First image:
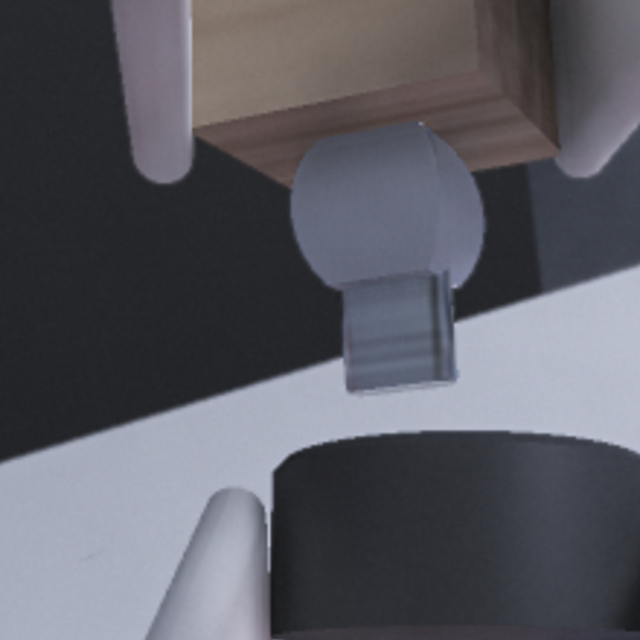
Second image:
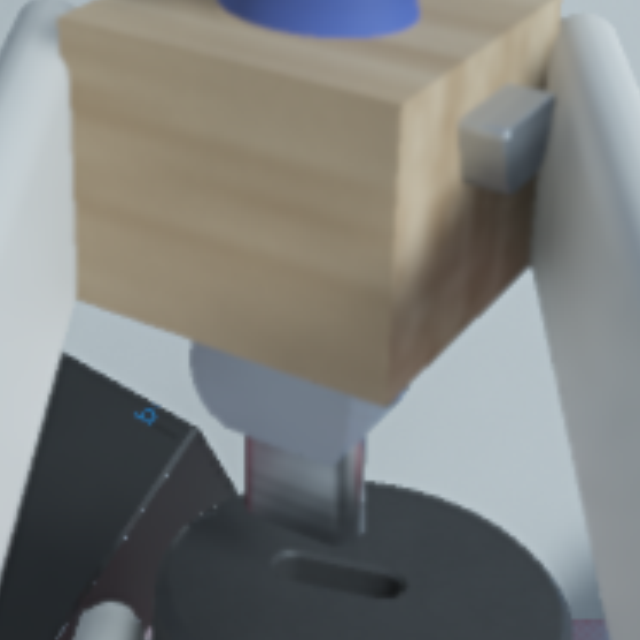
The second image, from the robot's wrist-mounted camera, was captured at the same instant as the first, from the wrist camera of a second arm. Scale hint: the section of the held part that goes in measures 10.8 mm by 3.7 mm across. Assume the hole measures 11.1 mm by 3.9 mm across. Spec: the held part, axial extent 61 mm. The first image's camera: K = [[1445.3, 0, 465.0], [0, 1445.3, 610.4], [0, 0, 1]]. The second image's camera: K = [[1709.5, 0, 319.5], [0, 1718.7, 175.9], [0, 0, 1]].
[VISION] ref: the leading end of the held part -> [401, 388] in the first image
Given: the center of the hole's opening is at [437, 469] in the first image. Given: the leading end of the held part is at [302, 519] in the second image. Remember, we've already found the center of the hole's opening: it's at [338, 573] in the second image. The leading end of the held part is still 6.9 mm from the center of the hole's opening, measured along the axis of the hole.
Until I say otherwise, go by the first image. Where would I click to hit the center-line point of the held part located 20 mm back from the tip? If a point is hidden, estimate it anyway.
[386, 171]
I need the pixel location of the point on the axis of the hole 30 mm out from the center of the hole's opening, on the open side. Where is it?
[438, 158]
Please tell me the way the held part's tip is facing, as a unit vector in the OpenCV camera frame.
[0.07, 1.00, 0.00]
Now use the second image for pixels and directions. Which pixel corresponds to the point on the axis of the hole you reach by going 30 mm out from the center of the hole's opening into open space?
[382, 255]
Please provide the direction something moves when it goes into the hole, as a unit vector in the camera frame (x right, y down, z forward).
[-0.11, 0.92, 0.37]
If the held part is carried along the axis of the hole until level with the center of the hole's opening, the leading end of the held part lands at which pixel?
[293, 589]
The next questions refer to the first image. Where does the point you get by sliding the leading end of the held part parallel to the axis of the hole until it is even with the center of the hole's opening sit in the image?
[401, 462]
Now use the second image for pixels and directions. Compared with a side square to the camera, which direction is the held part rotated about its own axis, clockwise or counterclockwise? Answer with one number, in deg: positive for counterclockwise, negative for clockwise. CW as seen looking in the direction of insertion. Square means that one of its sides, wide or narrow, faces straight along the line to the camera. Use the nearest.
-30.2
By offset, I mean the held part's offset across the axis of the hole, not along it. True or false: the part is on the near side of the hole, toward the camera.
True
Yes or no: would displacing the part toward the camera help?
No
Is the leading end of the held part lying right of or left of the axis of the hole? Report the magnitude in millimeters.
3.6 mm left
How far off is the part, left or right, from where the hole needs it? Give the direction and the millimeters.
3.6 mm left
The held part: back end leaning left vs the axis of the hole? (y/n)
Yes
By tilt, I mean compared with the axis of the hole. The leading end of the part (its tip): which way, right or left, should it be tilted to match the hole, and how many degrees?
Left, 4.4°
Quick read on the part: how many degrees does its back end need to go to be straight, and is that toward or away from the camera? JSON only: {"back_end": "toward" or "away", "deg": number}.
{"back_end": "away", "deg": 4.1}
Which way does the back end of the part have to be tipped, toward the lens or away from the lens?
Away from the lens
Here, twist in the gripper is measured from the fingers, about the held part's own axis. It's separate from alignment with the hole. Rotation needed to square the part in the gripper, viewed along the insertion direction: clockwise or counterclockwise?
Counterclockwise
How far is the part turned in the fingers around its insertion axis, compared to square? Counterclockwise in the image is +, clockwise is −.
-30.2°
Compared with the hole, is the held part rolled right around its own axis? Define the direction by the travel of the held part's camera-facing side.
No
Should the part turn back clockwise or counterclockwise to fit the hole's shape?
counterclockwise
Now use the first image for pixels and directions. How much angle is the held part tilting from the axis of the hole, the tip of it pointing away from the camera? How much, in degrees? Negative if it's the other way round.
+4.4
